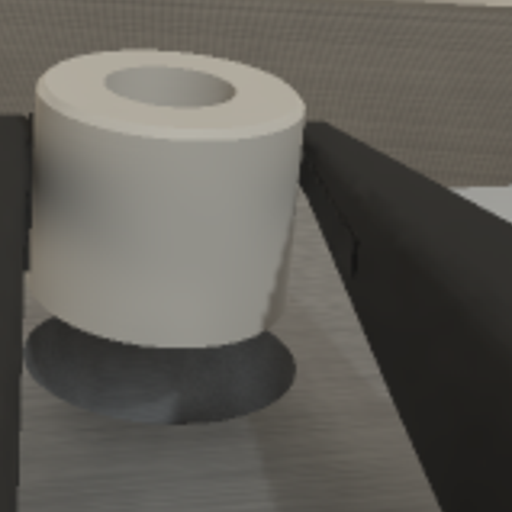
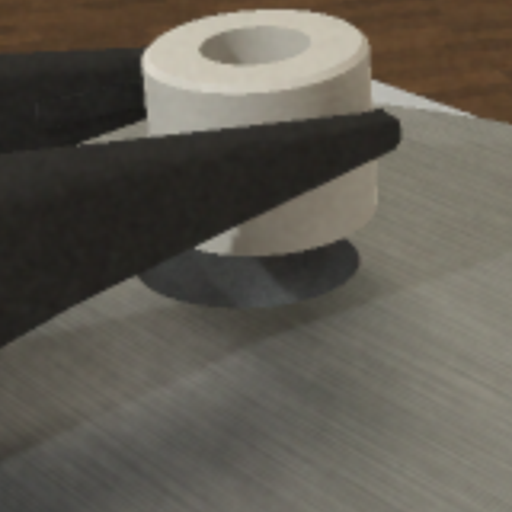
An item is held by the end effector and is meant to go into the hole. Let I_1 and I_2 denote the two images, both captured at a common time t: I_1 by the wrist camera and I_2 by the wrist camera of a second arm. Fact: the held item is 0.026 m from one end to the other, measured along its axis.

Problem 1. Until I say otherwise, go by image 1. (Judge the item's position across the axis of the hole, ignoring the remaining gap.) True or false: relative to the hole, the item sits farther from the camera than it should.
True
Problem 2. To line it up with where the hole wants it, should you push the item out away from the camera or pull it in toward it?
Pull in
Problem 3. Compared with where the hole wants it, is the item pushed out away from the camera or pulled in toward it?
Pushed out
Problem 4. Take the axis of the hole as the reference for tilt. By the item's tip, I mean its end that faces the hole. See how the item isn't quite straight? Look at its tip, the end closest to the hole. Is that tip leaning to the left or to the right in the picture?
Left
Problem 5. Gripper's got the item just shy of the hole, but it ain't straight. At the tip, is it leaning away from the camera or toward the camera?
Away
